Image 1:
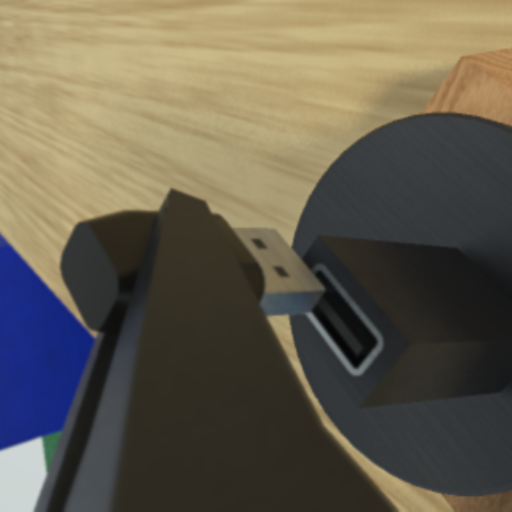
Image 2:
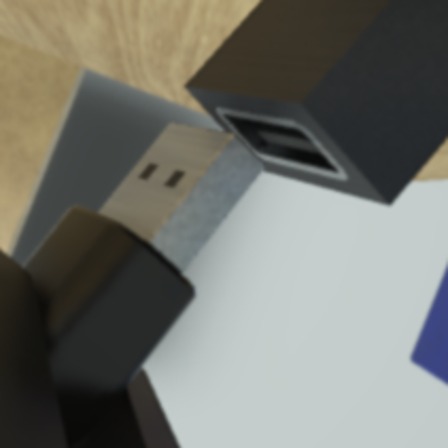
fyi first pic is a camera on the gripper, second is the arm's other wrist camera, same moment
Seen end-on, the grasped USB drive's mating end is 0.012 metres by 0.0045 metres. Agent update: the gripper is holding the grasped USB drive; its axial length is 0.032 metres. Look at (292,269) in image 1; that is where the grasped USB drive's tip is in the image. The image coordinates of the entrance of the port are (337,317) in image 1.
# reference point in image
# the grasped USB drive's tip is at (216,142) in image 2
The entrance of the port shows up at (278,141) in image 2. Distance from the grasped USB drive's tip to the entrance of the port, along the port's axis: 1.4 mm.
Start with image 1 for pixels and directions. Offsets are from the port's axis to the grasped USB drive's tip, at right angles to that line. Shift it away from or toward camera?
Toward
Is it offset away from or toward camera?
Away
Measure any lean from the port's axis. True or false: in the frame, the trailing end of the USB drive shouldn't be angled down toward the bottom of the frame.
True
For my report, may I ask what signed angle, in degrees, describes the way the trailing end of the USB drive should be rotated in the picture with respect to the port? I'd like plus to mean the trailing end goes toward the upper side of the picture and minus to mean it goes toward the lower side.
+3°
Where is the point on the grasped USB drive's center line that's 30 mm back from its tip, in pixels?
(104,274)
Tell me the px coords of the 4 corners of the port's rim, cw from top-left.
(319,267), (380,341), (356,371), (298,296)
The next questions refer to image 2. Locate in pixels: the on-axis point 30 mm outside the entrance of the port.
(32,422)
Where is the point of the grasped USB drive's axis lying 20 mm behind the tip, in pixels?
(77,317)
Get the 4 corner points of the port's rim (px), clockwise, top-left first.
(220,112), (302,127), (342,174), (257,153)
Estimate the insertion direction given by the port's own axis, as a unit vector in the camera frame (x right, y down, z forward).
[0.67, -0.74, 0.13]
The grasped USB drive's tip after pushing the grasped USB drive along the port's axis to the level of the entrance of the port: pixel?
(226,130)
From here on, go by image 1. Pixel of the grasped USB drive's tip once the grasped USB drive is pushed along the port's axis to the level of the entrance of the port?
(299,269)
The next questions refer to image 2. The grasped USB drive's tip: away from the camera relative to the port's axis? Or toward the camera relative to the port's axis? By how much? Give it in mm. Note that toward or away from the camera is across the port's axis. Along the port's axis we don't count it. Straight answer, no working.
Away, 7.8 mm
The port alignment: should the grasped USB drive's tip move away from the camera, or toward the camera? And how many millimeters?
Toward, 7.8 mm
